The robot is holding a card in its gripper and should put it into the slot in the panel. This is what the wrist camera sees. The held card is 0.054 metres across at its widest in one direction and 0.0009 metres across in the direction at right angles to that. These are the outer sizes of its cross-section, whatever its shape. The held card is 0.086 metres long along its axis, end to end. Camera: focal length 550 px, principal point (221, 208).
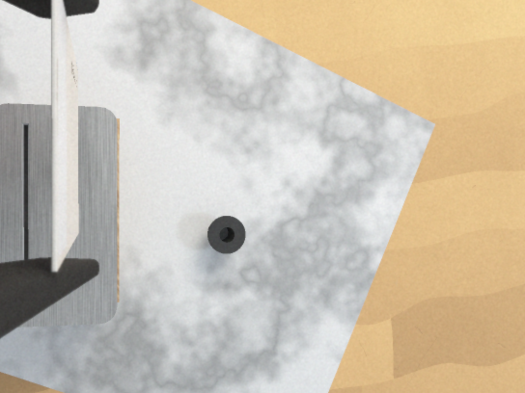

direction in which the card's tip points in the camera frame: [-0.21, -0.04, 0.98]
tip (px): (76, 152)
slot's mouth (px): (25, 196)
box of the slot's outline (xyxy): [23, 126, 28, 265]
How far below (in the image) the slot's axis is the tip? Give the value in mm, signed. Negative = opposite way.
-14.9
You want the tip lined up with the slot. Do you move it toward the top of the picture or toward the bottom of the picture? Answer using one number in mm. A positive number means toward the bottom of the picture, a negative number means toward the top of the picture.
+14.9
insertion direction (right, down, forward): [-0.21, -0.04, 0.98]
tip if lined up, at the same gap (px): (12, 197)
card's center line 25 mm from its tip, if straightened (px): (72, 147)
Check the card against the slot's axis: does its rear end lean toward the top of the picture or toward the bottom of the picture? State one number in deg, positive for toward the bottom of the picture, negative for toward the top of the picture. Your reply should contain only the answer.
0
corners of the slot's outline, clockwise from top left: (23, 126), (27, 126), (28, 265), (23, 265)
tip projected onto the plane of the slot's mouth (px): (80, 157)
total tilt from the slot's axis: 0 deg
